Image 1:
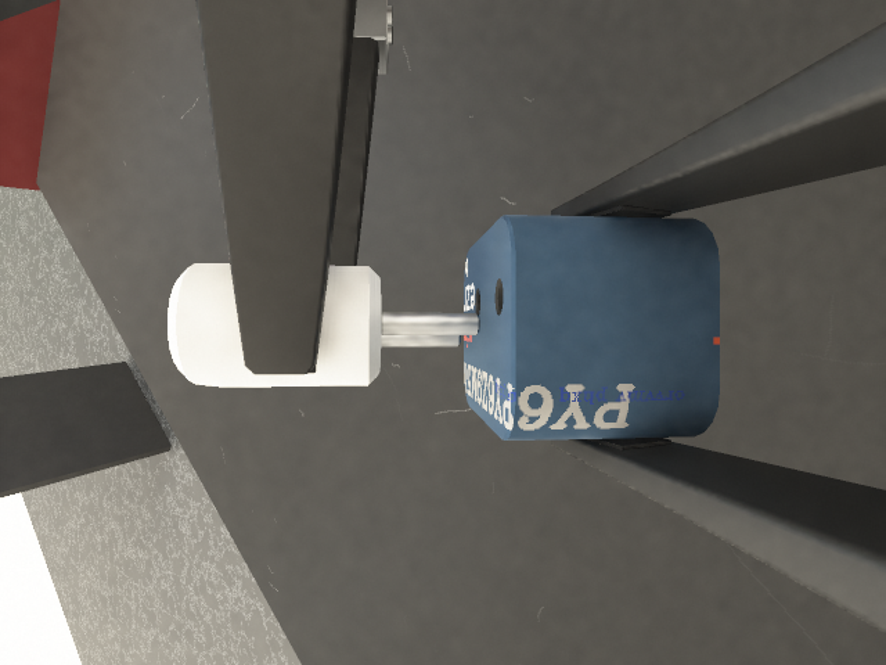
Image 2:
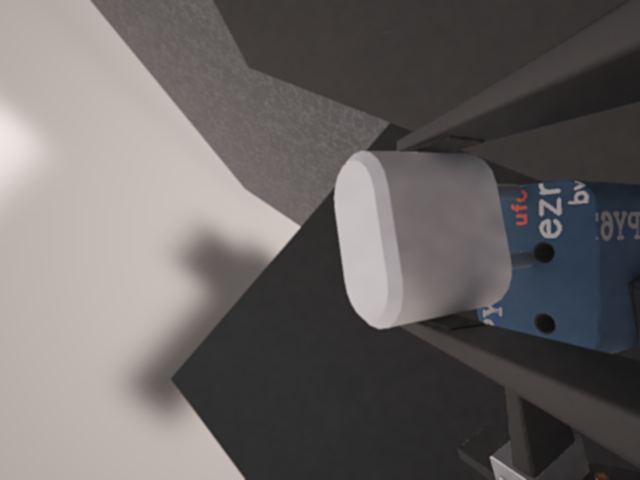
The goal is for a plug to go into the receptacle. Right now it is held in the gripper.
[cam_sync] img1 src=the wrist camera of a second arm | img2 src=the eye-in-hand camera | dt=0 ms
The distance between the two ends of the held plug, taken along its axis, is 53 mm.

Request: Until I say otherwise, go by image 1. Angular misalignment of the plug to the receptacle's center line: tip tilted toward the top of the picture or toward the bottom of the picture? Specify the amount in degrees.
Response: 0.2 degrees down
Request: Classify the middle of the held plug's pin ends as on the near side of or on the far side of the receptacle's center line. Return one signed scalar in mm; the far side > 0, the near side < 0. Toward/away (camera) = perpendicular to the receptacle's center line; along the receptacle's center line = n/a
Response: 16.9
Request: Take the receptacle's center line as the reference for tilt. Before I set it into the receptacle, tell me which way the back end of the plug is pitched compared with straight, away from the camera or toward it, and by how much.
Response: Toward the camera by 3.0°
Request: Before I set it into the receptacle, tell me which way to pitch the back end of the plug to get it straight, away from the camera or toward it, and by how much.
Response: Away from the camera by 3.0°
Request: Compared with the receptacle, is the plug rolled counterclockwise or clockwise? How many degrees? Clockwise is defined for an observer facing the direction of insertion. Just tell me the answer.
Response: 8.7 degrees counterclockwise
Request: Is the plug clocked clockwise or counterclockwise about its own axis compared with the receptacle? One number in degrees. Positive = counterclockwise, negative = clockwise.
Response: 8.7
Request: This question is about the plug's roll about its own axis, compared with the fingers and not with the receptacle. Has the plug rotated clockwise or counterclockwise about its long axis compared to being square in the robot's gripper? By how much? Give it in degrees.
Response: 8.7 degrees counterclockwise
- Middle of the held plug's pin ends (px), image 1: (468, 331)
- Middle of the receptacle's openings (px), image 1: (487, 300)
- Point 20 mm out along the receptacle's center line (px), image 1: (373, 299)
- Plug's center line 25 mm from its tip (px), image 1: (348, 331)
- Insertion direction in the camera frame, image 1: [1.00, 0.00, 0.09]
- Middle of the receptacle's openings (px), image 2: (544, 288)
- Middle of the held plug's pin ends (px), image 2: (521, 225)
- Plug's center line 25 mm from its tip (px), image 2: (454, 231)
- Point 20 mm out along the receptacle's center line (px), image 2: (490, 294)
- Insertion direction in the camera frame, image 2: [0.92, -0.02, 0.40]
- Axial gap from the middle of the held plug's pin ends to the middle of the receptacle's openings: 0.7 mm
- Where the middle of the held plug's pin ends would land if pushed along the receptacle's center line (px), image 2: (523, 225)
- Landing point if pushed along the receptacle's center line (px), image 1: (471, 331)
